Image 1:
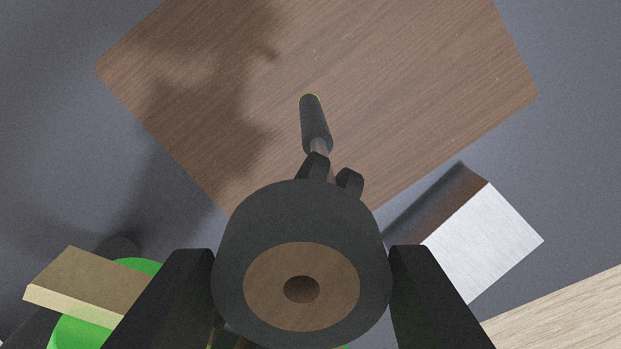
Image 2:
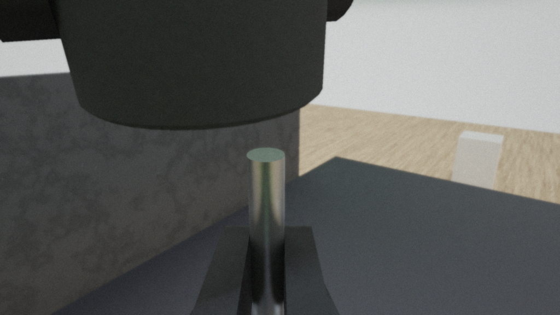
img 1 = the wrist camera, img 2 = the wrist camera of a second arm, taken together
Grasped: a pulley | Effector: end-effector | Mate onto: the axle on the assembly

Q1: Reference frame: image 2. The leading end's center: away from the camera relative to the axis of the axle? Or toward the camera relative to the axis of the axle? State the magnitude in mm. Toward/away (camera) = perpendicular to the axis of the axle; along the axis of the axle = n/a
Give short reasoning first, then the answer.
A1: Image 2: leading end at (208,89), axle at (265,154)
Image 1: leading end at (302,246), axle at (334,226)
Let g be the gap along the axis, d the offset away from image 2's camera, and s the offset to the right in image 2
s ≈ -7.8 mm
In image 2 it looks 9.0 mm out along the axis: 0.92 g + 0.38 d + 0.03 s = 9.0
In image 1 it looks 2.6 mm out along the axis: 0.52 g - 0.72 d + 0.47 s = 2.6
Solving: g = 10.5 mm, d = -1.1 mm
So: toward, 1.1 mm
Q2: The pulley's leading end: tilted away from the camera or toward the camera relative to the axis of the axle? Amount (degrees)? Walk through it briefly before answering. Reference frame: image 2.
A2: If it were straight, the pulley would be seen about 79° from end-on
It's seen about 75° from end-on
Its back end leans 79 - 75 = 4° toward the camera, so its leading end points away from the camera
So: away, 4 deg
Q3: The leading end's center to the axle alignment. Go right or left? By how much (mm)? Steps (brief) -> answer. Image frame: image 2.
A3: Leading end at (208,89), axle at (265,154)
Gap along the axis ≈ 10.5 mm
Pushed straight on, it lands at (214,159)
Its miss has a component of 52.0 px left
Scale that way ≈ 6.65 px/mm
Offset = 52.0 / 6.65 = 7.8 mm
So: right, 7.8 mm
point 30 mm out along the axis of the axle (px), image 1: (355,325)
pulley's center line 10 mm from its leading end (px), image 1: (301,280)
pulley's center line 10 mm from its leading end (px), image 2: (200,9)
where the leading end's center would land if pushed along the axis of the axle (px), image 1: (301,220)
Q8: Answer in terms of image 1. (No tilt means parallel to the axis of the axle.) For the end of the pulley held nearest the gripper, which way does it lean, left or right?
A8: left
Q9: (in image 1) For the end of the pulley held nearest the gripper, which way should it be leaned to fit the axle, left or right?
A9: right
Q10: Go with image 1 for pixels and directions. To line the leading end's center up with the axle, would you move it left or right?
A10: right
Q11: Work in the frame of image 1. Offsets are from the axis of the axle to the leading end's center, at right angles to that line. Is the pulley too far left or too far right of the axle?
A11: left
